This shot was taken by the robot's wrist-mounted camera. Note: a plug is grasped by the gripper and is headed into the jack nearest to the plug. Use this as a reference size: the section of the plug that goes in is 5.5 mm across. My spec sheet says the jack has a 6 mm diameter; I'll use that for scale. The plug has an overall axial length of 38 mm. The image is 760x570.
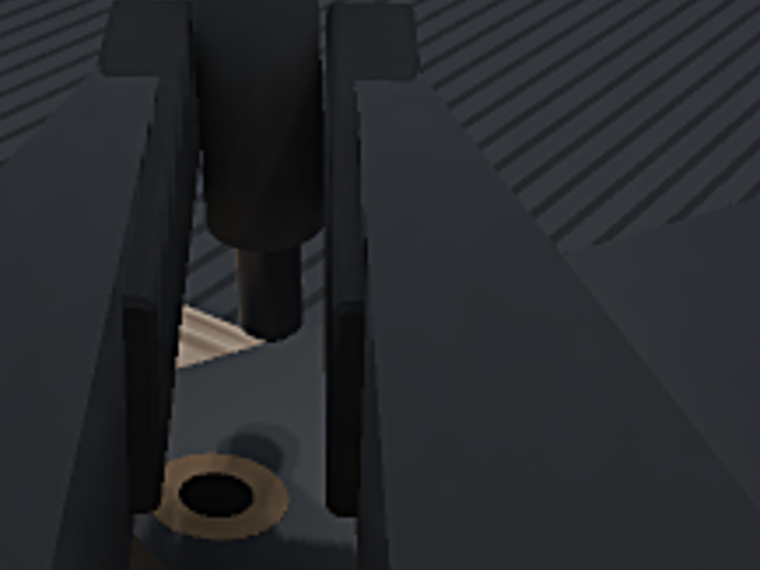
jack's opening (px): (216, 495)
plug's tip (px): (271, 329)
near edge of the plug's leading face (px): (271, 342)
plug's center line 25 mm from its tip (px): (258, 67)
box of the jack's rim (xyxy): [178, 473, 254, 518]
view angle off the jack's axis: 55 deg
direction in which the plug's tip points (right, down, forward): [0.04, 0.91, 0.42]
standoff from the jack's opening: 7 mm
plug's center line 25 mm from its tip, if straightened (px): (293, 56)
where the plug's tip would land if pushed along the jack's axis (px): (266, 399)
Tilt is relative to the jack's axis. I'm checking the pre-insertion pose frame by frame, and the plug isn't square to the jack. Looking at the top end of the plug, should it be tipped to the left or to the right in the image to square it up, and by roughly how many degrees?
To the right, about 6°
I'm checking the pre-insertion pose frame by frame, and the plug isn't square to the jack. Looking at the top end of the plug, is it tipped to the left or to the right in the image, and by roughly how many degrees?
To the left, about 6°
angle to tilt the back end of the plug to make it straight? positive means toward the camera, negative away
-5°
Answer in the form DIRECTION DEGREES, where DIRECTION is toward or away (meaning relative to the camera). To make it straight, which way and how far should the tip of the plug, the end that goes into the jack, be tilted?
toward 5
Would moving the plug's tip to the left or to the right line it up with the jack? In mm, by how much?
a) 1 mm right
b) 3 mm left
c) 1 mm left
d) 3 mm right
b
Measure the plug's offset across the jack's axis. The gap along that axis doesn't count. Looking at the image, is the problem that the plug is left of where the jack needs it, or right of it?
It's right of it.
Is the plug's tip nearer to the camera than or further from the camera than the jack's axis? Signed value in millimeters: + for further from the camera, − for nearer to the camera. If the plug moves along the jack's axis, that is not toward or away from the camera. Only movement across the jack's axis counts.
14
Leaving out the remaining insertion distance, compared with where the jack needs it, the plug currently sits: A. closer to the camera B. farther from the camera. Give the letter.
B
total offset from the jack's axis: 15 mm
